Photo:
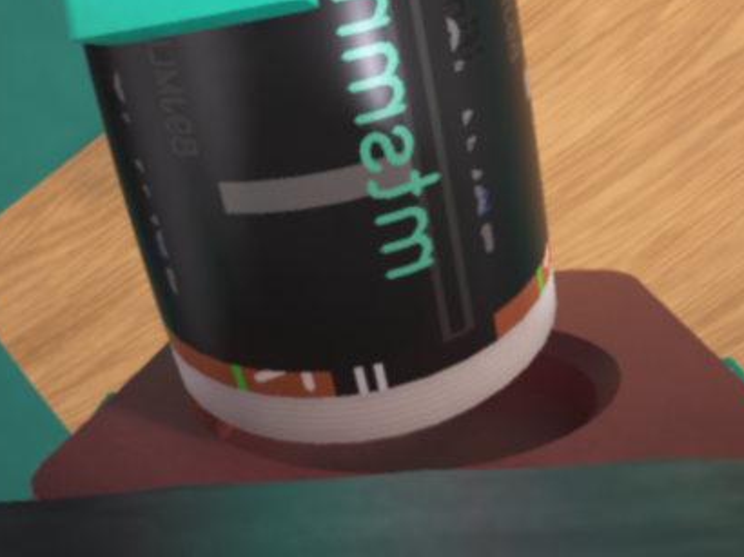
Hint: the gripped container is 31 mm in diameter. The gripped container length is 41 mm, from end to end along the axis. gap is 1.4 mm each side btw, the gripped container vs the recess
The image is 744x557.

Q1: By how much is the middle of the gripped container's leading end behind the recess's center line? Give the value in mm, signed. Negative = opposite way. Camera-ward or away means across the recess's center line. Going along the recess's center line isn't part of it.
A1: -4

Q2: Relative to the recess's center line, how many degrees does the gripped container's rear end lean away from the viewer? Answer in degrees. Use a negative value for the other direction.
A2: -16.9

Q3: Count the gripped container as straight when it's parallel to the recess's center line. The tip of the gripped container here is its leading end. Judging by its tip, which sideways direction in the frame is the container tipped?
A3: Right

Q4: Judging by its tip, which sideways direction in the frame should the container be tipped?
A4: Left

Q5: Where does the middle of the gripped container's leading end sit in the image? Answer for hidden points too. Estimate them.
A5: (368, 336)

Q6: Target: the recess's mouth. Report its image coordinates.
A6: (403, 379)

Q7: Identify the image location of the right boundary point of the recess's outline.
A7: (591, 360)

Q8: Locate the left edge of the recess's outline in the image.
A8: (213, 382)

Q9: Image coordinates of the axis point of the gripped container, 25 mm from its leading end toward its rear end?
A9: (307, 55)

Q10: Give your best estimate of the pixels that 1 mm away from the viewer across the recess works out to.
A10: 3.9

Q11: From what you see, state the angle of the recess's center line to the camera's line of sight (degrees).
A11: 69.0 degrees

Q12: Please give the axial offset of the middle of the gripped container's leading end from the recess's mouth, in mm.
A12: 6 mm

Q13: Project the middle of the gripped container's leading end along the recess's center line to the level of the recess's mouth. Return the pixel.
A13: (371, 397)

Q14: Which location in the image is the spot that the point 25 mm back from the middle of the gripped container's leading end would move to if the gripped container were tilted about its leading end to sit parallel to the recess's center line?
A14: (353, 39)
